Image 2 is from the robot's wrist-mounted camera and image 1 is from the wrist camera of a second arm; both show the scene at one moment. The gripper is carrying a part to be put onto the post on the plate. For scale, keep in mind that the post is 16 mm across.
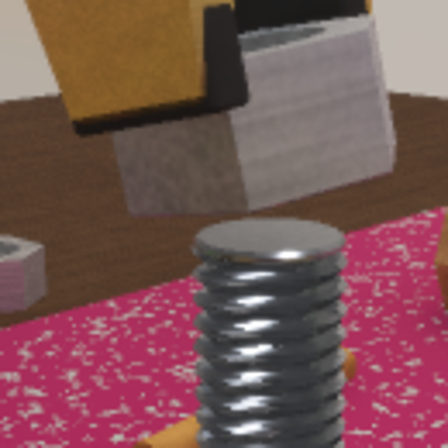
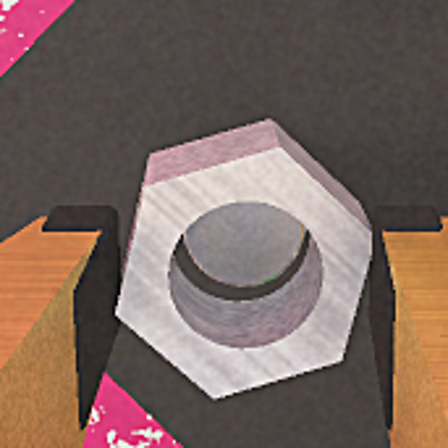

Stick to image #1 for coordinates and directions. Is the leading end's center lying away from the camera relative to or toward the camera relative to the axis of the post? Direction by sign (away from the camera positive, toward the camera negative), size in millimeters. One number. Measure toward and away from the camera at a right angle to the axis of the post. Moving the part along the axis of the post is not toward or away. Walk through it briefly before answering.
Leading end at (268, 179), post at (269, 234)
Gap along the axis ≈ 5.6 mm
Pushed straight on, it lands at (268, 233)
Its miss has a component of 0.8 px away from the camera
Scale that way ≈ 2.36 px/mm
Offset = 0.8 / 2.36 = 0.3 mm
Answer: +0.3
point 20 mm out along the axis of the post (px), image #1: (269, 34)
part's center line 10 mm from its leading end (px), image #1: (248, 81)
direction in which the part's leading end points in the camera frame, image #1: [0.19, 0.95, 0.24]
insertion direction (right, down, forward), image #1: [0.01, 0.97, 0.25]
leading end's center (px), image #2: (240, 235)
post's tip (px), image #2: (243, 226)
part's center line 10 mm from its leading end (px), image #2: (244, 264)
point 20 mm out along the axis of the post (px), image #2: (240, 252)
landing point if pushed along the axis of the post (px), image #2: (241, 228)
